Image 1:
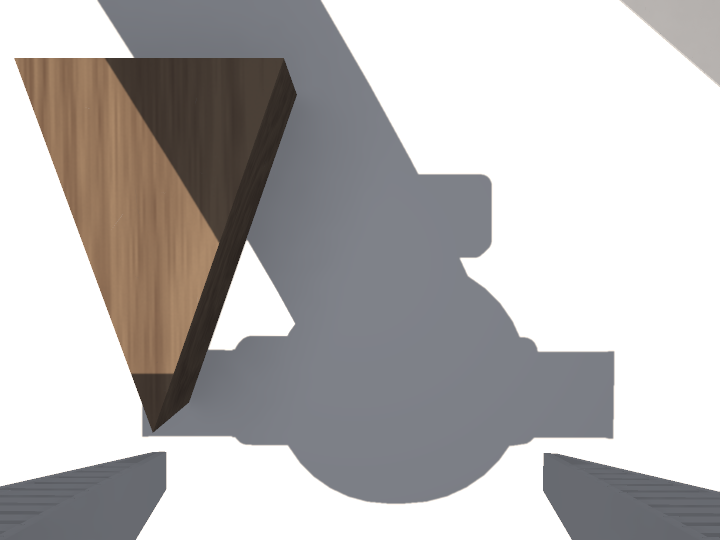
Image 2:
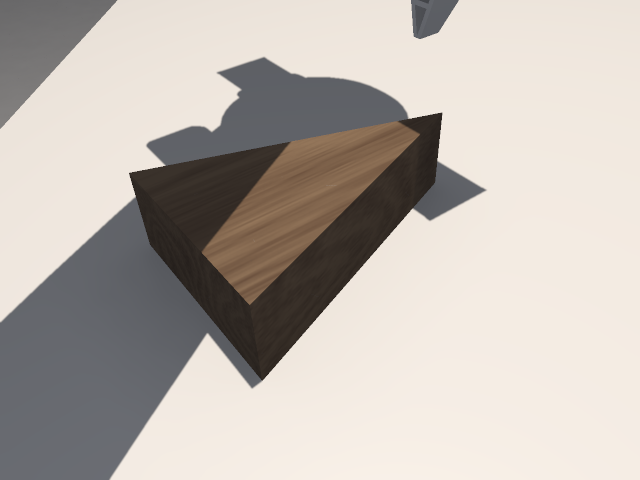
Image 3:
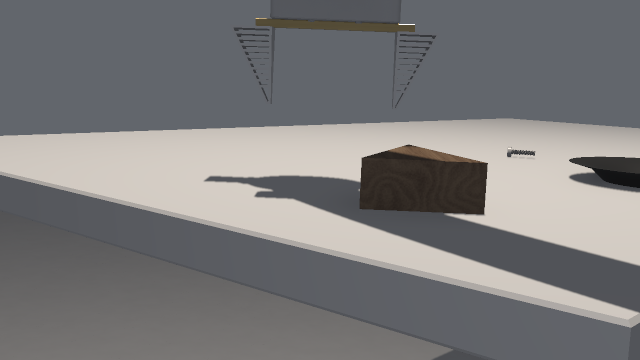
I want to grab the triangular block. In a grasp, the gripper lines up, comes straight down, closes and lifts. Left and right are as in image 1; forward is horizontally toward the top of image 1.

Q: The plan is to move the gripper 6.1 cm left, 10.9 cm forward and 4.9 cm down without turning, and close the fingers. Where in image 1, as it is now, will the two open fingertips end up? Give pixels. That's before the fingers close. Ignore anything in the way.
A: (34, 80) and (307, 83)

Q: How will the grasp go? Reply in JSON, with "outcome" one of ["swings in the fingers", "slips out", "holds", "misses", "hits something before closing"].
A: {"outcome": "holds"}
